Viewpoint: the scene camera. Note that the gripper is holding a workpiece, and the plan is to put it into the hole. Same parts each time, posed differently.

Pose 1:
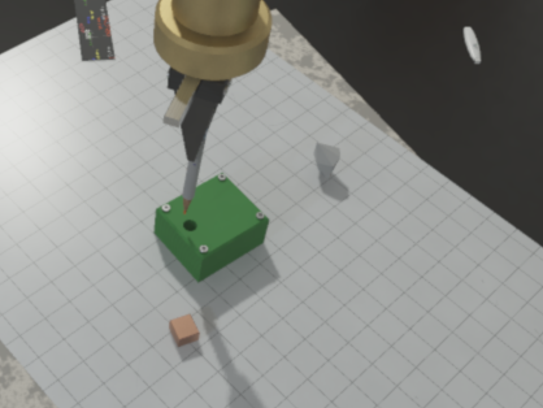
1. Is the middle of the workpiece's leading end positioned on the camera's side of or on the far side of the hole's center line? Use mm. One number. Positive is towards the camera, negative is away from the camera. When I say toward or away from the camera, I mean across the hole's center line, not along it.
-0.9
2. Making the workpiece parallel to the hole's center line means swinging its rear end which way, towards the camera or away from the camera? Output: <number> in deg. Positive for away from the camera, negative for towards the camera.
-4
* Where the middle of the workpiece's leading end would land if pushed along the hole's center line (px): (183, 223)

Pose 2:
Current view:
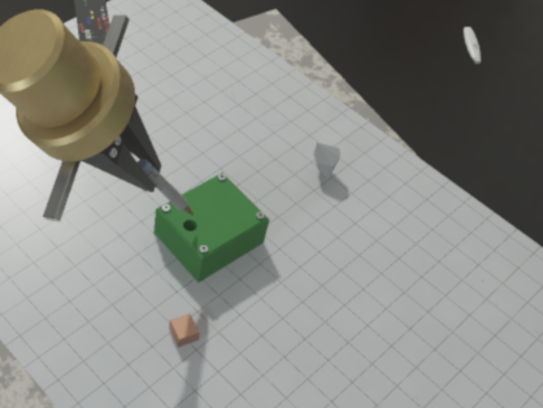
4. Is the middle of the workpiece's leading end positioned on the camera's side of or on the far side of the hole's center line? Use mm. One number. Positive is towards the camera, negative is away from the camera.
-2.0
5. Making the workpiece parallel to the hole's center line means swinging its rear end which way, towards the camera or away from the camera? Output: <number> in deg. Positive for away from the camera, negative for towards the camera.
17
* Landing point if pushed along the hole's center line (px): (191, 223)

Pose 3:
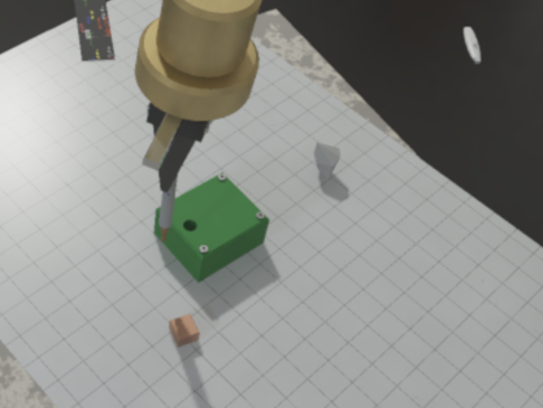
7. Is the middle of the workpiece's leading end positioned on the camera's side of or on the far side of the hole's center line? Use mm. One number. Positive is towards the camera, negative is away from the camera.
25.0
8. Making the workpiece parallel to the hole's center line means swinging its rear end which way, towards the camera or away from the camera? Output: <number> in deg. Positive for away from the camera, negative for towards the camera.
-2
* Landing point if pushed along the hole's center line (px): (162, 249)

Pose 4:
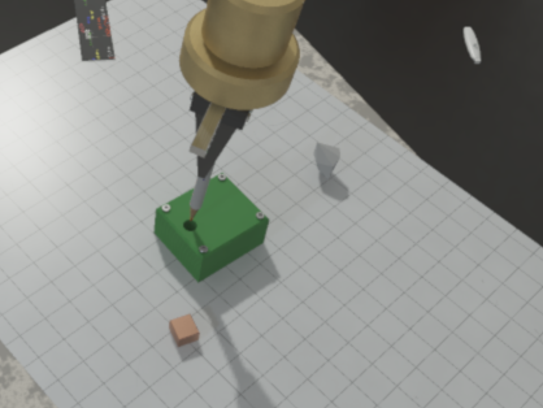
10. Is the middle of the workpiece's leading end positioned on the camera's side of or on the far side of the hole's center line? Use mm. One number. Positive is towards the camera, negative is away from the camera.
-2.4
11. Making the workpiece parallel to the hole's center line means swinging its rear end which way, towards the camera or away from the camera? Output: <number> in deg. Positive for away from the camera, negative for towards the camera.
2
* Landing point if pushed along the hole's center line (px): (190, 222)

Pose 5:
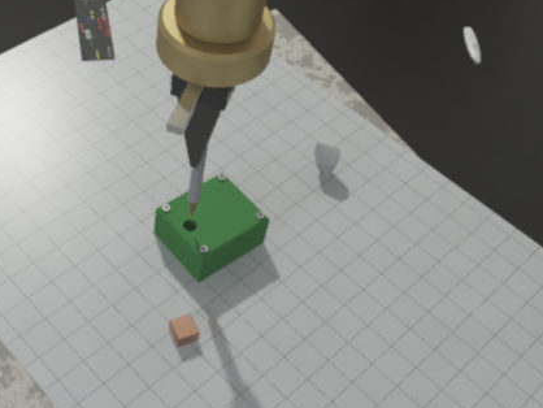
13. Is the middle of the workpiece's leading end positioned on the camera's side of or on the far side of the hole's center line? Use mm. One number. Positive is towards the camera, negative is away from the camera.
0.0
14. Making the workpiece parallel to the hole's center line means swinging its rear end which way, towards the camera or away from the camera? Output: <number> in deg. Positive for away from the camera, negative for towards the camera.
0
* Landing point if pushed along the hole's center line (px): (190, 225)

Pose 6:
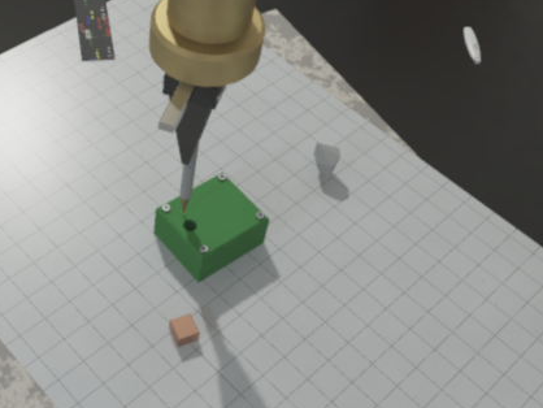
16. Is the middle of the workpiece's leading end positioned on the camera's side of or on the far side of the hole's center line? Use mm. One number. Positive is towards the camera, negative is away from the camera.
-10.2
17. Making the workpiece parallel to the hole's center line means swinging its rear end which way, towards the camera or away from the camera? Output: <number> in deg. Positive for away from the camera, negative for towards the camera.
0
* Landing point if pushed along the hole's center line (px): (183, 213)

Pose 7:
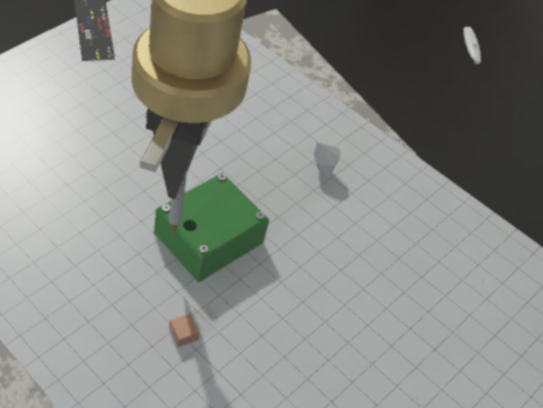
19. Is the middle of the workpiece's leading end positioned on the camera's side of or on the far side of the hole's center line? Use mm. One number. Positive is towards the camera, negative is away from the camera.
9.5
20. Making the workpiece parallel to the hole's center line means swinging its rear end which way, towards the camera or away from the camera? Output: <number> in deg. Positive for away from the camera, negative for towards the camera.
7
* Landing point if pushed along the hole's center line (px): (174, 233)

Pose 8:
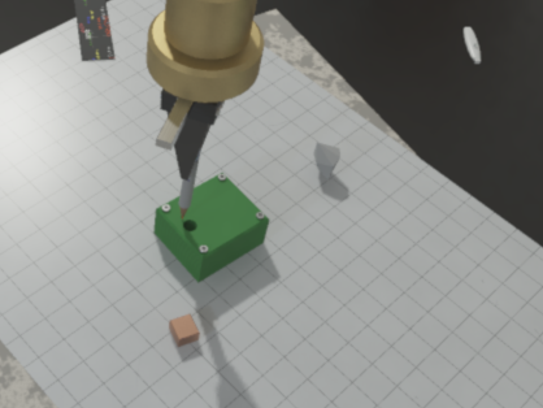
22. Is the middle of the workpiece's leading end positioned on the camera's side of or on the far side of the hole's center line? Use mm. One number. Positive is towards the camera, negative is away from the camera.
-5.3
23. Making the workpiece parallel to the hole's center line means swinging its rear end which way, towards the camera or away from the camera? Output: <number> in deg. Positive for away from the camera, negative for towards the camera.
5
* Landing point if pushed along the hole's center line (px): (182, 218)
